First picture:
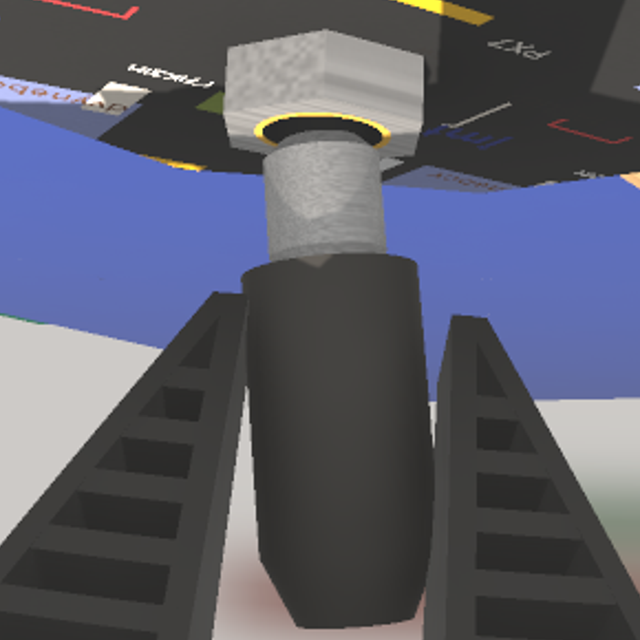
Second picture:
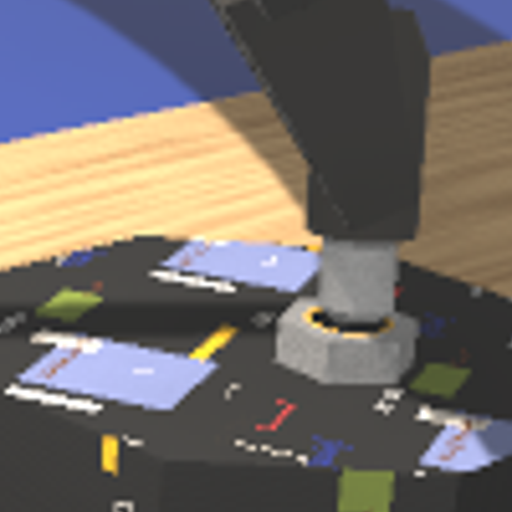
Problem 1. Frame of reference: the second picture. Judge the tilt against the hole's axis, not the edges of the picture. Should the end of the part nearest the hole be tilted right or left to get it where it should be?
left

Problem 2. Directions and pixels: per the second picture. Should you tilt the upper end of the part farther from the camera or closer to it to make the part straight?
closer
